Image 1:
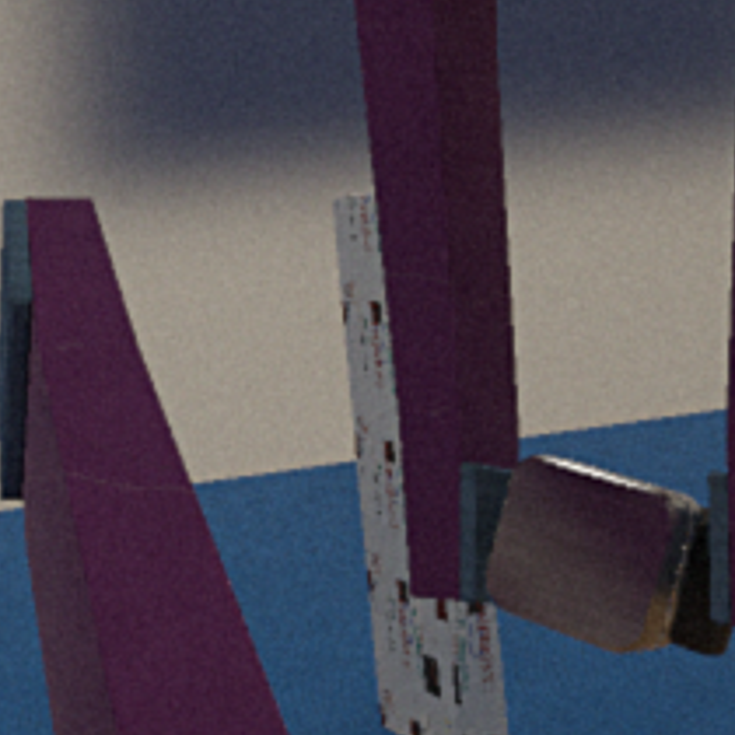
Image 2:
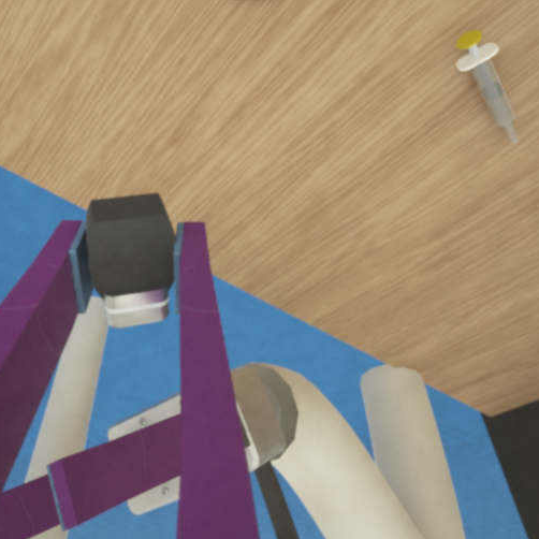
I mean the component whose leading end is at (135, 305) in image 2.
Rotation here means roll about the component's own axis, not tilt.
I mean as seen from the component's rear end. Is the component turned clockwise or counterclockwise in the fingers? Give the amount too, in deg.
15 degrees counterclockwise
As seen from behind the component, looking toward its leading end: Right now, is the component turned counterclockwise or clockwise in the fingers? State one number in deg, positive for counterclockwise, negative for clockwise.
15
